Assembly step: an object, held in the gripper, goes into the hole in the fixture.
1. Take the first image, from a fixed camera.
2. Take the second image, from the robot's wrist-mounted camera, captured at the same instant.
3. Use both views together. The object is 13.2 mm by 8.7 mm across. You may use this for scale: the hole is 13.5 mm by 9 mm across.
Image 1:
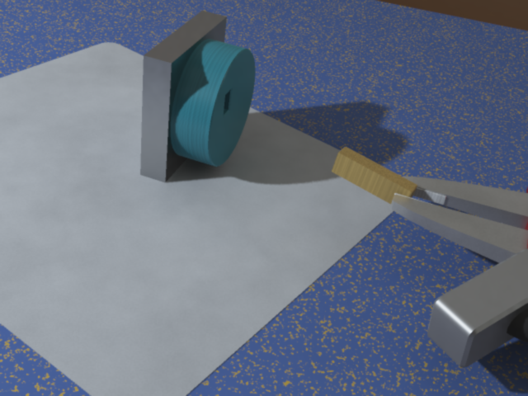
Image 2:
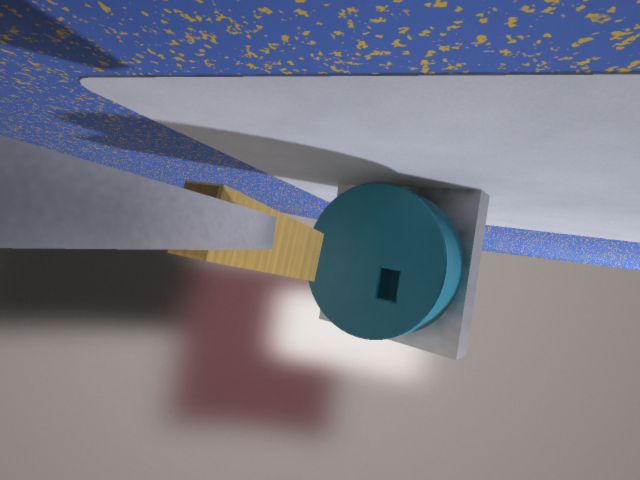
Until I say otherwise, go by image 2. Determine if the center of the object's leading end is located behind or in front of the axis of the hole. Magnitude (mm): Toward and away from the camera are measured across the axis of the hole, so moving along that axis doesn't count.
8.9 mm in front

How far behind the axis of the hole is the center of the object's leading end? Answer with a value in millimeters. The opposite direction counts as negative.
-8.9

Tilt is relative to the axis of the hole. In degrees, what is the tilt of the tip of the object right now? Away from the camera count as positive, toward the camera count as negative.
+12.4°

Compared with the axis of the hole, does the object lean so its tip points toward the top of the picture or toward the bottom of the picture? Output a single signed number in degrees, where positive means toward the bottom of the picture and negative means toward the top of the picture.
5.0

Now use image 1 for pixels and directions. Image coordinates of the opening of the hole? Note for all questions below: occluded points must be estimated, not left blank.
(227, 103)

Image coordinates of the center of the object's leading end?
(338, 158)

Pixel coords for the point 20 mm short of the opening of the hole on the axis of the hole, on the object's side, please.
(260, 112)

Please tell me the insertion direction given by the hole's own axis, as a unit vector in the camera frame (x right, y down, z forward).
[-0.93, -0.29, 0.21]

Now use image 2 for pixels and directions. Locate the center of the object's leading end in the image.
(305, 255)

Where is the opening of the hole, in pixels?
(387, 284)

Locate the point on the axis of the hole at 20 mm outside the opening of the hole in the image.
(365, 285)

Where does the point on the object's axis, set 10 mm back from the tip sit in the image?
(288, 249)

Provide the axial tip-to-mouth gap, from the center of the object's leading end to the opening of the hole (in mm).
69.6

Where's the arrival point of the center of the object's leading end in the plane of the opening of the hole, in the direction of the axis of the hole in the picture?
(407, 264)

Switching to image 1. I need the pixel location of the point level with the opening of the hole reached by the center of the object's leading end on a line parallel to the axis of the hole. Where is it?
(220, 124)

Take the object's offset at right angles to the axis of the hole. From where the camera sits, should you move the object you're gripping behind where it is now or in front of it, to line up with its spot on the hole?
Behind

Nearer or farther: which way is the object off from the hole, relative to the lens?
Nearer

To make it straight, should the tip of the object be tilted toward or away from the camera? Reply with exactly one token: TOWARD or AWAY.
TOWARD

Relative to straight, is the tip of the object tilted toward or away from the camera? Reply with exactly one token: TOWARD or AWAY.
AWAY
